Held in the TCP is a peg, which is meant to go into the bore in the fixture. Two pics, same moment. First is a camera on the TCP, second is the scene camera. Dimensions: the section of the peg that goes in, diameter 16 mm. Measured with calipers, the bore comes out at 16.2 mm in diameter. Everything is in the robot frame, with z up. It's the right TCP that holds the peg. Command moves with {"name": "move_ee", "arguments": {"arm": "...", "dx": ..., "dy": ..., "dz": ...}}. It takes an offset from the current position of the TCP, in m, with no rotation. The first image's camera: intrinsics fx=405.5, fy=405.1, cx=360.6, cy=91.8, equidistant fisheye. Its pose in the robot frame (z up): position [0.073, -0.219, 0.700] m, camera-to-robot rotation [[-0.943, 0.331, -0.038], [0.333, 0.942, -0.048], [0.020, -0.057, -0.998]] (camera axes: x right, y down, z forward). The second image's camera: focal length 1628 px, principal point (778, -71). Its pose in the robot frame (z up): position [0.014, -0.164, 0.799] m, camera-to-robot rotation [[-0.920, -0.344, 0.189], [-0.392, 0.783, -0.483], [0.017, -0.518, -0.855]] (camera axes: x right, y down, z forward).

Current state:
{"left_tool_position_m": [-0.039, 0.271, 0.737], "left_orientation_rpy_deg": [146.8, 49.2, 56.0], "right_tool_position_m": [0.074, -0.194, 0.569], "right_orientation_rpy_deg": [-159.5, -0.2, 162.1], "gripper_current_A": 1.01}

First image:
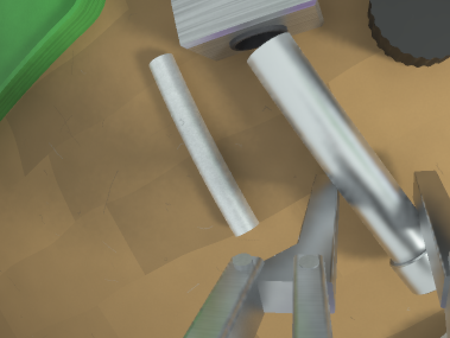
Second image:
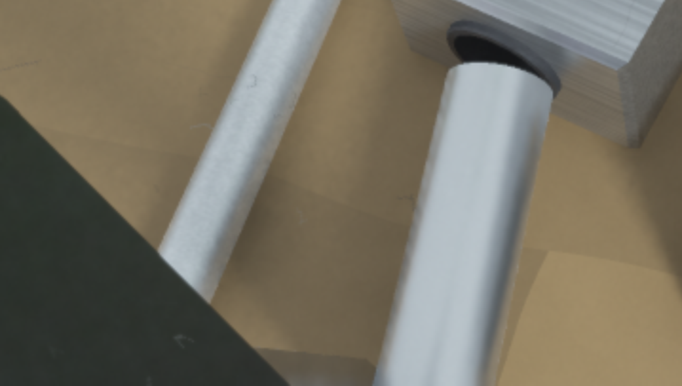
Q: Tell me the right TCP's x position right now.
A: 0.074 m
